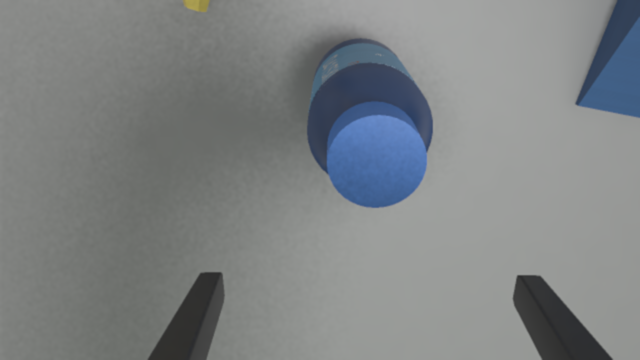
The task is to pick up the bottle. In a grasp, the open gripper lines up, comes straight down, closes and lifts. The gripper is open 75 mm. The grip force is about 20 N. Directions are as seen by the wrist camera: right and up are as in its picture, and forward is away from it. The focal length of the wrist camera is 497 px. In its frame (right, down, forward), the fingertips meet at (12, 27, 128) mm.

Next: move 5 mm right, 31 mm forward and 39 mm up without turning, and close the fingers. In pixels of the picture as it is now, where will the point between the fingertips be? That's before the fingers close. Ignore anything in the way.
(373, 142)

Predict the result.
It's held firmly, and lifts cleanly.

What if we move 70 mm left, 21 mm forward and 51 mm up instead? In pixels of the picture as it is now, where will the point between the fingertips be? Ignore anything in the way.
(129, 103)

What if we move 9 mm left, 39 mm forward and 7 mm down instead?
(331, 282)

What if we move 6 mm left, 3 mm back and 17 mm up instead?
(345, 221)

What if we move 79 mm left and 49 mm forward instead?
(134, 256)

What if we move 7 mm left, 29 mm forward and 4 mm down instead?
(336, 278)

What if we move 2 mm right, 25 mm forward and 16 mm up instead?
(365, 215)

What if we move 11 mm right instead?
(409, 286)
